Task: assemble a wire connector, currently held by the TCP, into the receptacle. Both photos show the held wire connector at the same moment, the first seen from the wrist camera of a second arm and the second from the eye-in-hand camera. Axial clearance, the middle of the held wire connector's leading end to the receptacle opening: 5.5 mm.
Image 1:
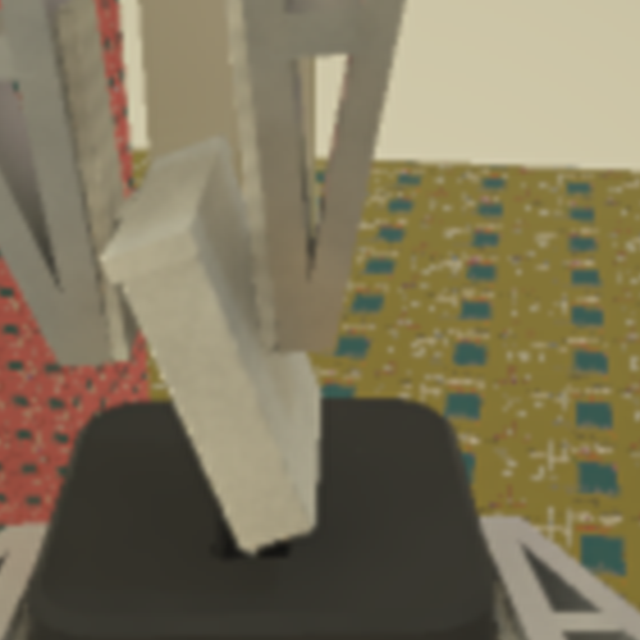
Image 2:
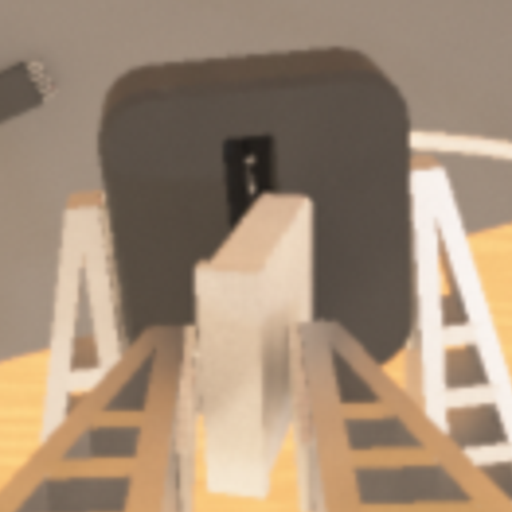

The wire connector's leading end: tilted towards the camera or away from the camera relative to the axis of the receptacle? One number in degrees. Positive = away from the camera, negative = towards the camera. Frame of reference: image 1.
-1

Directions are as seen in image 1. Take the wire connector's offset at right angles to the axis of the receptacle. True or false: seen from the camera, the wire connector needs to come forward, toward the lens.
False
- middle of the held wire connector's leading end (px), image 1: (285, 465)
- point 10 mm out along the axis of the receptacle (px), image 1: (251, 392)
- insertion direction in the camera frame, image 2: [-0.11, -0.43, 0.89]
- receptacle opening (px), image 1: (254, 483)
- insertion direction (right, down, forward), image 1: [0.00, 0.87, 0.49]
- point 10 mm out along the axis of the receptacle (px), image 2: (263, 263)

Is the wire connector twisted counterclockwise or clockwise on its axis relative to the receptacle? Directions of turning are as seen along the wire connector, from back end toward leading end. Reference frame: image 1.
clockwise

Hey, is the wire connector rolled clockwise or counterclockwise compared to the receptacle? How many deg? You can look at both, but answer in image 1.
3° clockwise

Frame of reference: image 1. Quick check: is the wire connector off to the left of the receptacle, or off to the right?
It's off to the right.
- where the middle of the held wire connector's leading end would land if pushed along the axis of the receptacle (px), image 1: (286, 515)

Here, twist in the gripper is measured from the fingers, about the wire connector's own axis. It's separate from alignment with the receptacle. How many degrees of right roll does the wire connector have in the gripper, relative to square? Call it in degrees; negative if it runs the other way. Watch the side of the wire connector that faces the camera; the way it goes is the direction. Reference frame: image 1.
0
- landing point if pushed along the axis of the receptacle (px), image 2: (282, 276)

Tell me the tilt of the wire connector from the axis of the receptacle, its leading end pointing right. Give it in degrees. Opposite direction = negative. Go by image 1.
+20

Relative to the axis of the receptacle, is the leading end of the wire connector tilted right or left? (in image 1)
right
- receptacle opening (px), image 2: (256, 235)
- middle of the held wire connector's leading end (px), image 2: (287, 291)
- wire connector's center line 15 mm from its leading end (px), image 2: (259, 339)

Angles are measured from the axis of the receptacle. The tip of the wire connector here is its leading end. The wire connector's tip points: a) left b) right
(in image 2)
b
